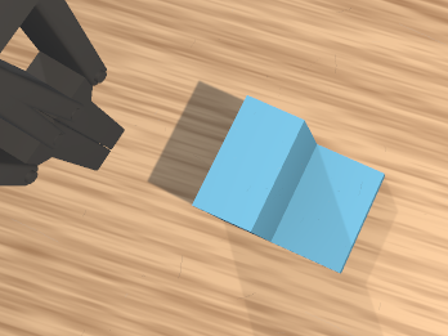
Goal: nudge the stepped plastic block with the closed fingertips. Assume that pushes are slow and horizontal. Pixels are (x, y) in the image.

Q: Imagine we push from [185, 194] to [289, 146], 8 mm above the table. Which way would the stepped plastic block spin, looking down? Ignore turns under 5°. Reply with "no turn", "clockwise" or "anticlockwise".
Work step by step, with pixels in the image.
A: In the image, it goes mostly right.
The center of mass is at [273, 180]. Projected to the push's height, it's at [279, 186].
The push's line passes above the center of mass.
Pushing right, above the center of mass, turns it clockwise.
Answer: clockwise
